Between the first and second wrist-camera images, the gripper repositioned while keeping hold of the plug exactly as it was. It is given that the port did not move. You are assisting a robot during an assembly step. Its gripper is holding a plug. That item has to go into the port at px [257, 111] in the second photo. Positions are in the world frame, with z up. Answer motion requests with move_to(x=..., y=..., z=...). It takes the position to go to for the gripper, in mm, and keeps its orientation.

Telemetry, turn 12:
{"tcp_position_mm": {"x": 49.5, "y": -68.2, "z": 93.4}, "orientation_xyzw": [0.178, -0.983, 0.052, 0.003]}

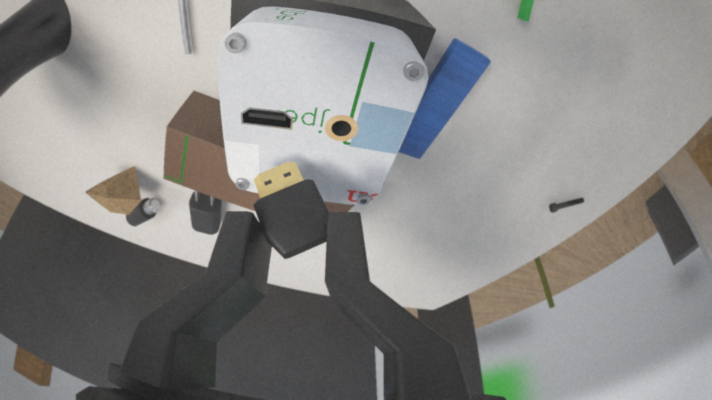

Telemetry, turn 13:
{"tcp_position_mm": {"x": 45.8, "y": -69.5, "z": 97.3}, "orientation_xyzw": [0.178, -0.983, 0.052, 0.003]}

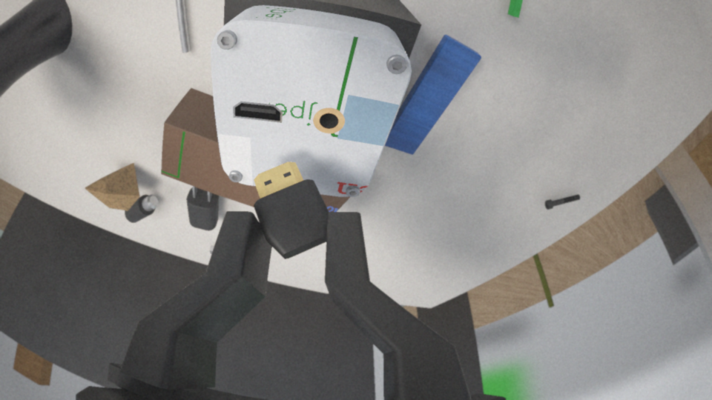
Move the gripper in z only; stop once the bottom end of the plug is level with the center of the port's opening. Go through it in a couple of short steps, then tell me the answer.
Now at {"x": 45.8, "y": -69.5, "z": 97.3}
Move by {"x": 0.0, "y": 0.0, "z": -11.3}
x: 45.8 + 0.0 = 45.8
y: -69.5 + 0.0 = -69.5
z: 97.3 - 11.3 = 86.0
Final answer: move_to(x=45.8, y=-69.5, z=86.0)

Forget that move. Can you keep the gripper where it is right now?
move_to(x=45.8, y=-69.5, z=97.3)

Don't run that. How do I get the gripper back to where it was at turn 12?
move_to(x=49.5, y=-68.2, z=93.4)
